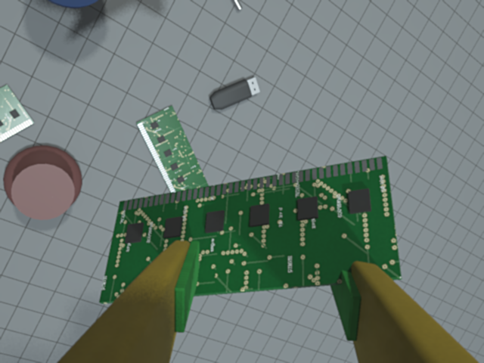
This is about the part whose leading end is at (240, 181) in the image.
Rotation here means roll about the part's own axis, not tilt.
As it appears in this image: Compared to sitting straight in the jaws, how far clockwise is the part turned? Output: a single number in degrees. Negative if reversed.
-22.9
